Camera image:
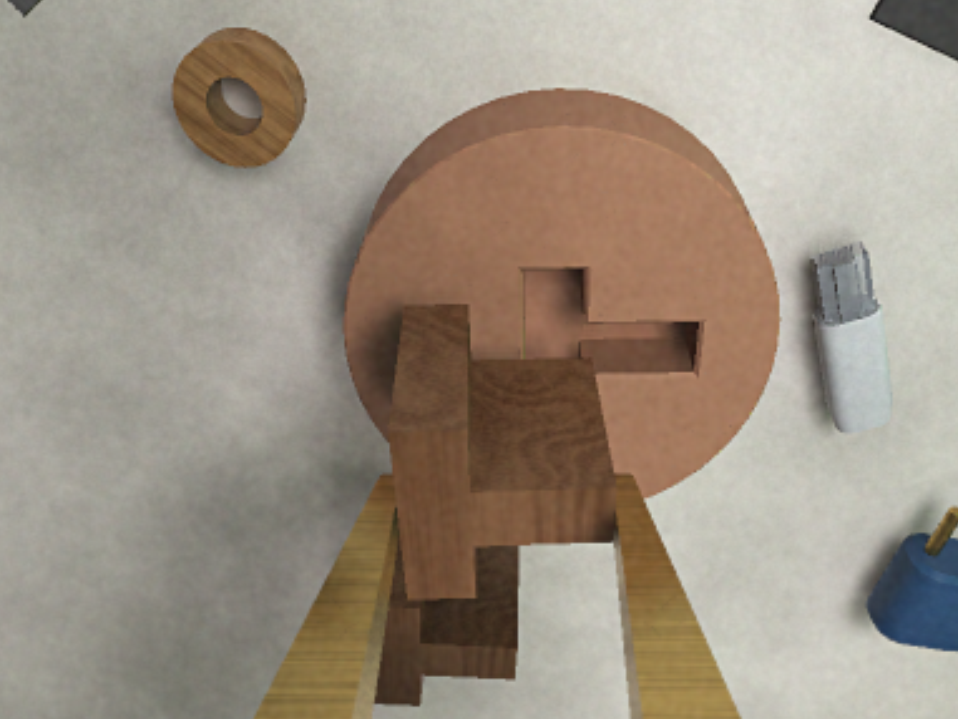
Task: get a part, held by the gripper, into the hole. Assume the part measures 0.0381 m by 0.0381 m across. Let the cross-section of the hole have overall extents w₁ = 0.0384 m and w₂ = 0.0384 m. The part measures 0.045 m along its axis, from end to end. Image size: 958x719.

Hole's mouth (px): (610, 351)
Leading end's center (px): (501, 385)
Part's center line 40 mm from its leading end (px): (506, 502)
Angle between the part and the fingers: 3 degrees
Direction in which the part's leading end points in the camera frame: [-0.05, -0.63, 0.78]
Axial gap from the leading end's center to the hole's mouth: 12.3 mm
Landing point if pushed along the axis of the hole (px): (502, 356)
